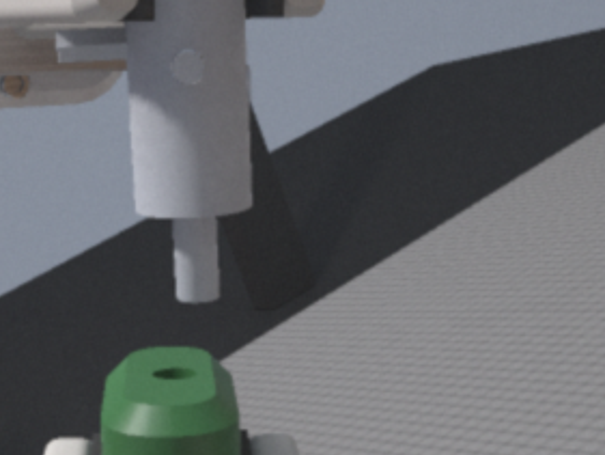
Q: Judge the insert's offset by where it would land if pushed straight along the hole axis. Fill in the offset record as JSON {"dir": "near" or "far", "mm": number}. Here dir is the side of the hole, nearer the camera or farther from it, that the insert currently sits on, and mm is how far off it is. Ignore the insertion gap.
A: {"dir": "near", "mm": 4.6}
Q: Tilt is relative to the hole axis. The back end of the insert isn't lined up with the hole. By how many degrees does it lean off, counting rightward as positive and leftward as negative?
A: -2°
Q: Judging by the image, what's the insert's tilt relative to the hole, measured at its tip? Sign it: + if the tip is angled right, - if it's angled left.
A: 2°
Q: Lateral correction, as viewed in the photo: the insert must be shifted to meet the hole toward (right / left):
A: Left
